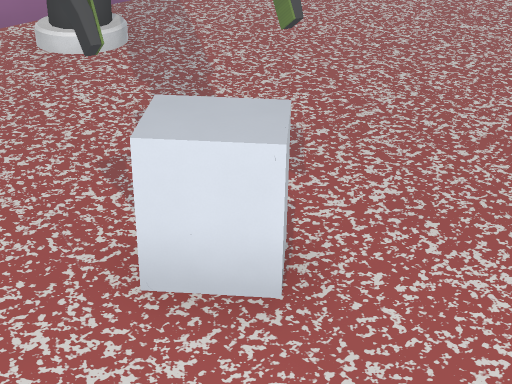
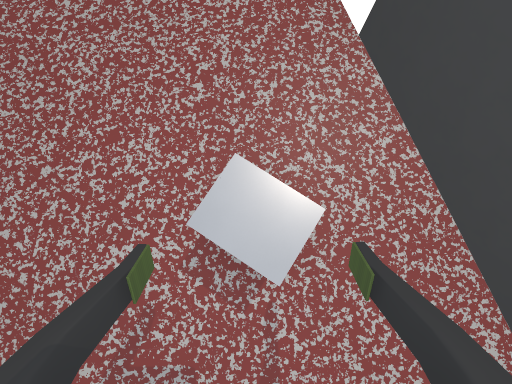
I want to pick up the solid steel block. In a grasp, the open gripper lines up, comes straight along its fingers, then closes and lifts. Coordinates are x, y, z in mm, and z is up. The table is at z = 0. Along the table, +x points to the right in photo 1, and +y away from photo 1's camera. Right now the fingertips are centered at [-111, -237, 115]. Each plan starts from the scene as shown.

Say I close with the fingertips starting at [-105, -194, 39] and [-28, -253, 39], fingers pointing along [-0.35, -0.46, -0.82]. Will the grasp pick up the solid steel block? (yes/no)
no

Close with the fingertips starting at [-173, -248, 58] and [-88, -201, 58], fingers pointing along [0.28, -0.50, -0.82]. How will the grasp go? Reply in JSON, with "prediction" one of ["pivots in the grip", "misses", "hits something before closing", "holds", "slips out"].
{"prediction": "slips out"}

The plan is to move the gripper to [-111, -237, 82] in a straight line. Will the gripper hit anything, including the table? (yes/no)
no
